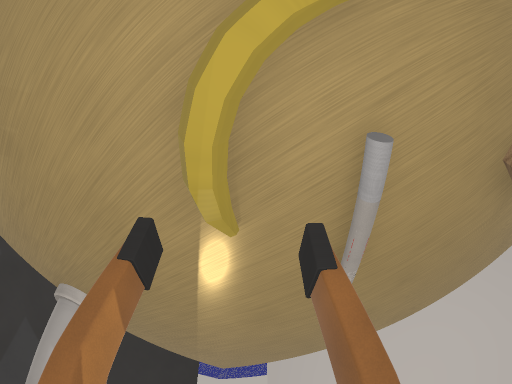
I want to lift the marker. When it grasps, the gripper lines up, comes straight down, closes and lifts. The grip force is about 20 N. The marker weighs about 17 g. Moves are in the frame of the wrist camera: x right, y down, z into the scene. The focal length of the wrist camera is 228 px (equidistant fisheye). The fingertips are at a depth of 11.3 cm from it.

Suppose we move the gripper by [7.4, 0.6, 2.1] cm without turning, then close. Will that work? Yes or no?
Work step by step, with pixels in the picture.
Open fingertips: [293, 240] and [396, 236]
Their height above the table: 2.4 cm
Way in: clear.
Between the pads: nothing. They close 0.8 cm short of it.
Answer: No

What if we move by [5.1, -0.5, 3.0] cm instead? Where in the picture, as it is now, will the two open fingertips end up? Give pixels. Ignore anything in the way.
[255, 220] and [363, 220]

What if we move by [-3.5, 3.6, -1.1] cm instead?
[104, 295] and [232, 314]
